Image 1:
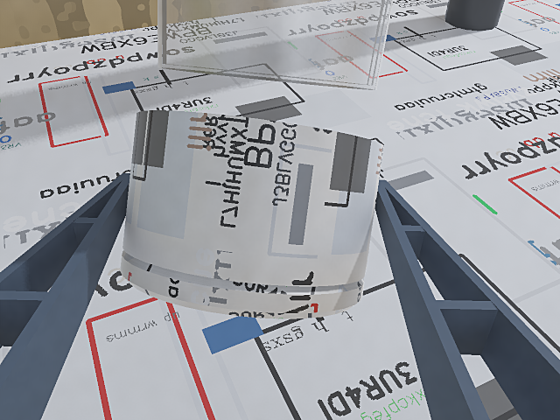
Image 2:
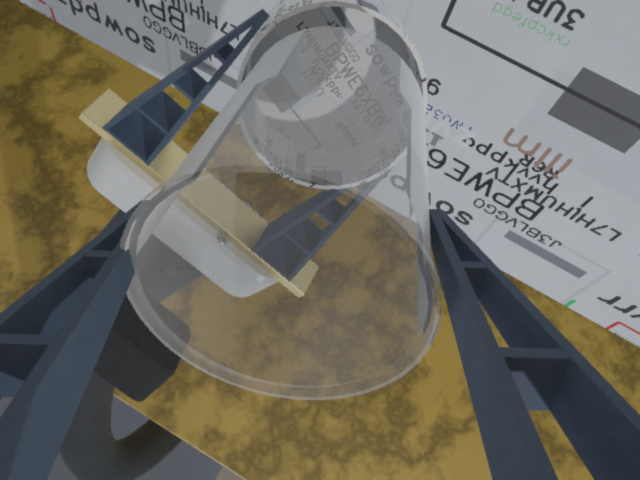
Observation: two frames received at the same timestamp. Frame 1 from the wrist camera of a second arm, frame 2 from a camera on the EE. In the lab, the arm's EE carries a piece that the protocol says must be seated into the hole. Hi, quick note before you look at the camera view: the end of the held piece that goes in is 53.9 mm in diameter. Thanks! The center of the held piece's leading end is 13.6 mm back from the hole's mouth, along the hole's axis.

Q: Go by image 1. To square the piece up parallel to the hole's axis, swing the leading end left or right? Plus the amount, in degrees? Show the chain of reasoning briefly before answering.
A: Leading end at [268, 78]
10 mm back along its center line: [272, 36]
If it were straight, that would be at [273, 38]
The difference has a component of 1.4 px left
At about 4.05 px/mm, that's 1.4 / 4.05 = 0.3 mm
Its back end leans asin(0.3 / 10) = 2° that way, so its leading end points right
So: 2 degrees left
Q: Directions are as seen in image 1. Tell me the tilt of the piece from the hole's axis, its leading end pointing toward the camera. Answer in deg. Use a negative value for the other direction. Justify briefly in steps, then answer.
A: Leading end at [268, 78]
10 mm back along its center line: [272, 36]
If it were straight, that would be at [273, 38]
The difference has a component of 2.3 px toward the camera
At about 1.14 px/mm, that's 2.3 / 1.14 = 2.0 mm
Its back end leans asin(2.0 / 10) = 12° that way, so its leading end points away from the camera
So: -12
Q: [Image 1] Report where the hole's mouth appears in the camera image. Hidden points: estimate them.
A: [261, 132]
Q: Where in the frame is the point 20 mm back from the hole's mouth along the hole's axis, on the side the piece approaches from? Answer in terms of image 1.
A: [271, 52]
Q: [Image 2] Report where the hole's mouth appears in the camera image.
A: [331, 104]
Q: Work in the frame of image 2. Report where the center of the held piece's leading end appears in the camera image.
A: [332, 118]
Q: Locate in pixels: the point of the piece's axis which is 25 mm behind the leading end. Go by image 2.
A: [319, 162]
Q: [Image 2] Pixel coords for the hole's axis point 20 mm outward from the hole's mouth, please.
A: [332, 126]
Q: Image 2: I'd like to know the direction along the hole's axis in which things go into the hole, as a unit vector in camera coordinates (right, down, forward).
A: [0.00, -0.54, 0.84]
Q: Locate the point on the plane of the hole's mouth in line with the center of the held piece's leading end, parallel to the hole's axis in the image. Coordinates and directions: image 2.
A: [331, 103]
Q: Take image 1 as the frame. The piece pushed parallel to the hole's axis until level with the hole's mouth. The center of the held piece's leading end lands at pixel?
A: [261, 132]
